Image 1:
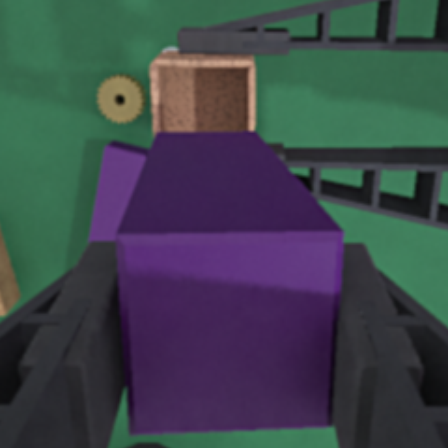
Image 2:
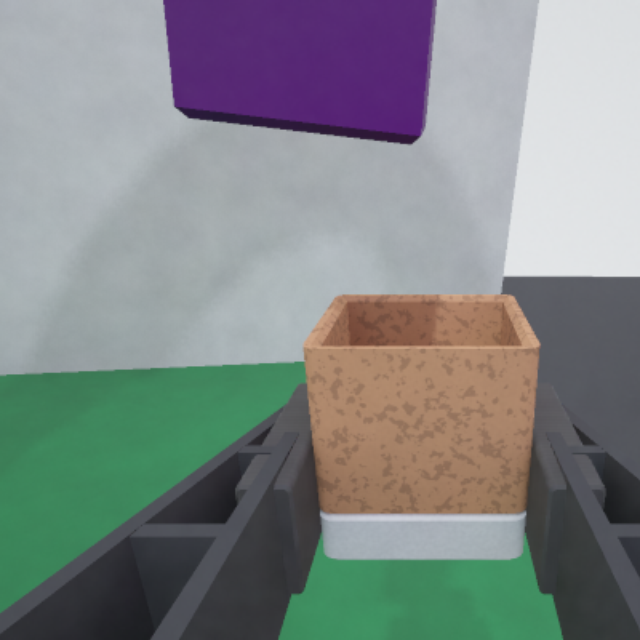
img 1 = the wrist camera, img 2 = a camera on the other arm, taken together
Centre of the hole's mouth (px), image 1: x=203, y=114
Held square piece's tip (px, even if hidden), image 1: x=207, y=179
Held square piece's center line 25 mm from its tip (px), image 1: x=209, y=195
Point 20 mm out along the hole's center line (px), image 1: x=200, y=126
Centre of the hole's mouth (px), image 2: x=423, y=317
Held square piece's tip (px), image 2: x=320, y=127
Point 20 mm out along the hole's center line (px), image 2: x=422, y=194
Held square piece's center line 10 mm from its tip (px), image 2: x=321, y=48
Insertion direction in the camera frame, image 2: [0.00, 0.91, 0.42]
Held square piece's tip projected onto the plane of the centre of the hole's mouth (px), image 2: x=335, y=320
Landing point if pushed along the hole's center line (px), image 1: x=210, y=156
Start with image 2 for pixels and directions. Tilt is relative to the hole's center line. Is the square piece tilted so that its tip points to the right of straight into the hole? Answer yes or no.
no
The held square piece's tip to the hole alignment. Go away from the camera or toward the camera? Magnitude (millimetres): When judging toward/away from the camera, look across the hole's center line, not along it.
Away, 0.9 mm
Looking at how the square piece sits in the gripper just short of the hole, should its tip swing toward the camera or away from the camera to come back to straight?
Its tip should swing 5° toward the camera.
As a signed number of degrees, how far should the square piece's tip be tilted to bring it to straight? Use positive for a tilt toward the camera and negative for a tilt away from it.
+5°
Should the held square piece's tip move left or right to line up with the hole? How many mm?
Right, 15.2 mm
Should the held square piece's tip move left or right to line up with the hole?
Right
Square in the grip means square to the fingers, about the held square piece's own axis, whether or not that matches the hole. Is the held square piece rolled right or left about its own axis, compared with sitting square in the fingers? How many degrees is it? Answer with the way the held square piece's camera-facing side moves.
0°
